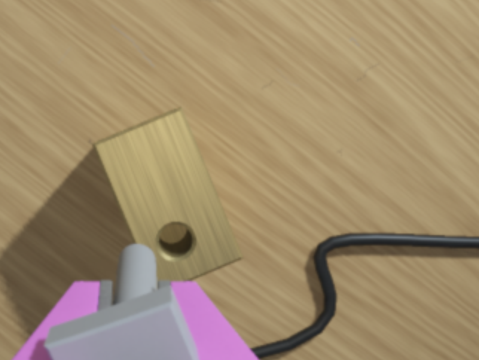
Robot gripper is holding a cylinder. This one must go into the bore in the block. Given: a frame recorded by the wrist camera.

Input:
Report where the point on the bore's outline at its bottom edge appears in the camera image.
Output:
[175, 258]

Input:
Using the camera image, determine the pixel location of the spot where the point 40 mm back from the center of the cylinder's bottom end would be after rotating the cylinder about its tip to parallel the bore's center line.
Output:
[137, 313]

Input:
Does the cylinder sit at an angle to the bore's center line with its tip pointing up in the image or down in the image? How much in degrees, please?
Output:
up, 6.3°

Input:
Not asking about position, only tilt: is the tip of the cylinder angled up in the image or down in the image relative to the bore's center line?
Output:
up

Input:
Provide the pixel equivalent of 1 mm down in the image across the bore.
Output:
3.6

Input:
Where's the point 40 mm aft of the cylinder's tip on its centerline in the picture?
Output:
[134, 338]

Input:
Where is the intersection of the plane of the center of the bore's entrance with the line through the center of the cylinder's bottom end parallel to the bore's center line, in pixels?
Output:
[136, 233]

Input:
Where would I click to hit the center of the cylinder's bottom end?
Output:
[137, 260]

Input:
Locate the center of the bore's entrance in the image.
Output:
[175, 241]

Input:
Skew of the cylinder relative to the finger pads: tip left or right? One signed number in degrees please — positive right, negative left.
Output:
0.8

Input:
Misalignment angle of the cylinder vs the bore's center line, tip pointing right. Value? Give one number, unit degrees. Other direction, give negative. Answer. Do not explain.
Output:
0.7

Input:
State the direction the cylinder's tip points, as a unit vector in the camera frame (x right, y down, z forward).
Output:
[0.01, -0.07, 1.00]

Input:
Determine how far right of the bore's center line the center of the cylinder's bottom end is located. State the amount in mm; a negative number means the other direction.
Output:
-10.5

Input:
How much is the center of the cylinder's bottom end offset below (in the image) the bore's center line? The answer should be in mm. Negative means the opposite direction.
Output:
-2.4

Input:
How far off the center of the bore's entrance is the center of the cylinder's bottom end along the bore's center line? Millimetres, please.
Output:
Hard to tell from nearly end-on: roughly 21 to 40 mm. A look from the side would settle it.

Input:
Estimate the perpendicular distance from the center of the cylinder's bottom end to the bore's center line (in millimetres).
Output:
10.7 mm
